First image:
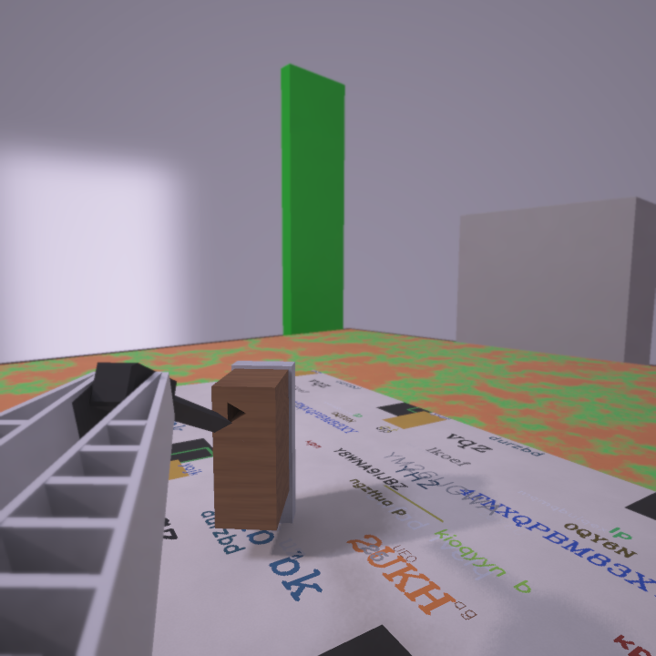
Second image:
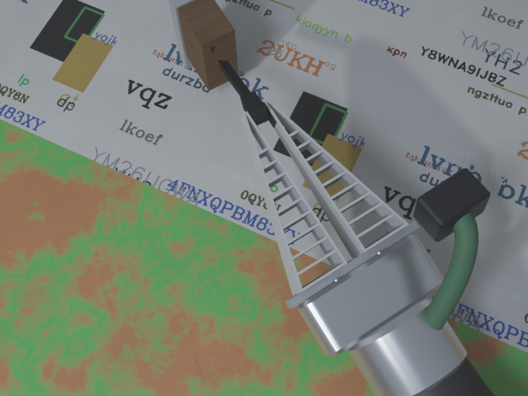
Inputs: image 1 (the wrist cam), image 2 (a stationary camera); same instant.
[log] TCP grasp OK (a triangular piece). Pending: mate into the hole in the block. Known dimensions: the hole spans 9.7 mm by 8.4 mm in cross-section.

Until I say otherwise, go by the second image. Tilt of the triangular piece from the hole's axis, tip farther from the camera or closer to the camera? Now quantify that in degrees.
Farther, 25°
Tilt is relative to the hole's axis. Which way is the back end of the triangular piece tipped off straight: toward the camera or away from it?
The back end is tipped toward the camera.
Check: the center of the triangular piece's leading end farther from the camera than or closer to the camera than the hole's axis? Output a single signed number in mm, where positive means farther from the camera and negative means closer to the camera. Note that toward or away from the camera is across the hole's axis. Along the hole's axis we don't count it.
-0.5
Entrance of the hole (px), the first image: (233, 413)
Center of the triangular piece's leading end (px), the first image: (221, 422)
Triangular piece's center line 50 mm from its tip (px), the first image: (164, 402)
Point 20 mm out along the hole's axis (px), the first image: (220, 428)
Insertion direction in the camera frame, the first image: [0.06, -0.11, 0.99]
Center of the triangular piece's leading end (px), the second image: (221, 63)
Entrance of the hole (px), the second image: (214, 49)
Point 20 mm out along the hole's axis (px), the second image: (227, 68)
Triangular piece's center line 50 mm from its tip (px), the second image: (246, 96)
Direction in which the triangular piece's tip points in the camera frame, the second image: [-0.39, -0.60, 0.70]
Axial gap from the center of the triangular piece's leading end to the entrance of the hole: 13.5 mm
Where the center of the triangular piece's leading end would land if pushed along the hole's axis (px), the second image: (212, 49)
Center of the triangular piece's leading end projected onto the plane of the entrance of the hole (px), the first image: (230, 412)
